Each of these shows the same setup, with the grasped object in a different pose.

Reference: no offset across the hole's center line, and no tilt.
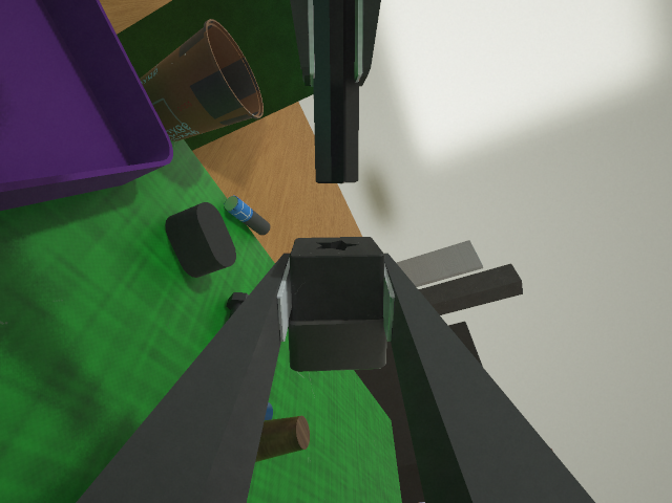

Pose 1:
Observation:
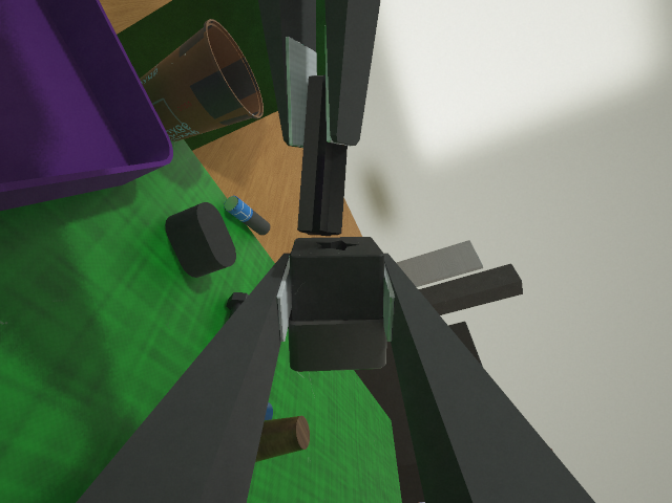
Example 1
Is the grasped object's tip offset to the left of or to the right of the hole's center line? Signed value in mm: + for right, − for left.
-5.5
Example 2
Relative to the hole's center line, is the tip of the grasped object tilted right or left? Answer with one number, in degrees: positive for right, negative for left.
-4.8
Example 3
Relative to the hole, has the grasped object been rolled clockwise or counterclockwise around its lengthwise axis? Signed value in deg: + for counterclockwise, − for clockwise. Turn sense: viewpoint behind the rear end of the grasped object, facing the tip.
-17.3
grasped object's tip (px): (319, 234)
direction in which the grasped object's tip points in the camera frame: [-0.07, 1.00, -0.05]
